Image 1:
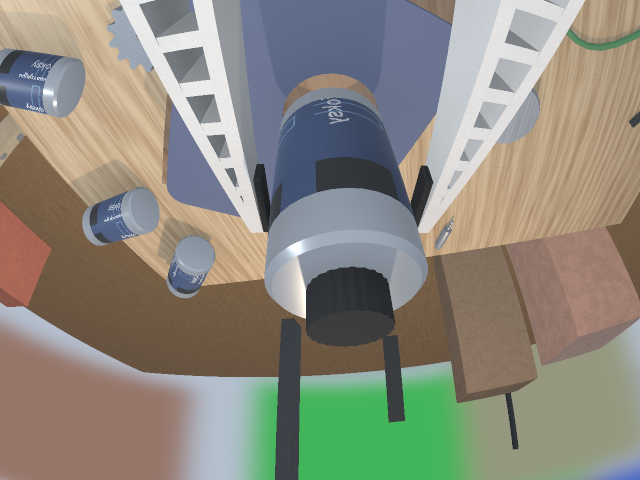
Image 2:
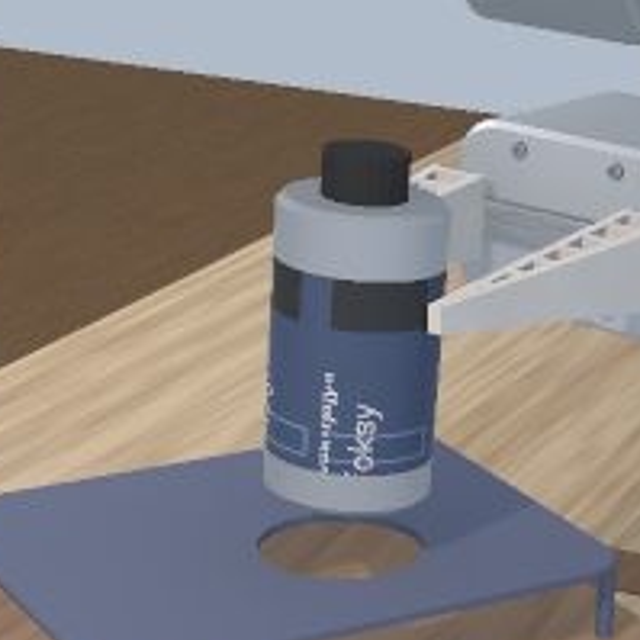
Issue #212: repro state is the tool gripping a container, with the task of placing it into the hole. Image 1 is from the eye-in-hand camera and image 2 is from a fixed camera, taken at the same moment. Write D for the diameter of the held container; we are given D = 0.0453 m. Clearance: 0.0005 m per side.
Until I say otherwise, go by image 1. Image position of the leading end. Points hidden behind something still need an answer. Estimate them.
(331, 131)
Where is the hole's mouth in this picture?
(330, 116)
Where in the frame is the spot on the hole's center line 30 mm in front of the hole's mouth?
(332, 154)
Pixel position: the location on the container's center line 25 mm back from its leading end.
(335, 165)
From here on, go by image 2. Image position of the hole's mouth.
(341, 545)
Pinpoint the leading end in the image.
(346, 488)
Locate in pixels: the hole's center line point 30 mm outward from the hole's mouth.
(341, 442)
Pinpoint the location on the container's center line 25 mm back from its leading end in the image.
(351, 400)
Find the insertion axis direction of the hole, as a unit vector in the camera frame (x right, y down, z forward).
[-0.04, 0.88, 0.47]
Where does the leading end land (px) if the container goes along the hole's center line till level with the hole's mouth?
(346, 543)
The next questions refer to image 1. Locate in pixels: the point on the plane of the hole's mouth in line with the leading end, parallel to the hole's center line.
(330, 113)
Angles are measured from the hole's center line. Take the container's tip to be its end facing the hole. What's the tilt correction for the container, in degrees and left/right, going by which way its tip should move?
2° right
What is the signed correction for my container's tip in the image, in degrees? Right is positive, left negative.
2°
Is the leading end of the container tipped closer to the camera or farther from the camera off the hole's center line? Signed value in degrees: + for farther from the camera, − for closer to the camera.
3
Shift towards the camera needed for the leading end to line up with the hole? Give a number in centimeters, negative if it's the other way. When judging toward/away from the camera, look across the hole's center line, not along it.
-0.19
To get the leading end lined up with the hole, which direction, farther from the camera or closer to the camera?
farther
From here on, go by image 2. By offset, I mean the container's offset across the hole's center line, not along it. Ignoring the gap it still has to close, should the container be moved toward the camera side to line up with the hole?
Yes
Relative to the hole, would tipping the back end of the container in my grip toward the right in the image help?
No
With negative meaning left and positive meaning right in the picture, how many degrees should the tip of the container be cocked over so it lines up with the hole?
3°
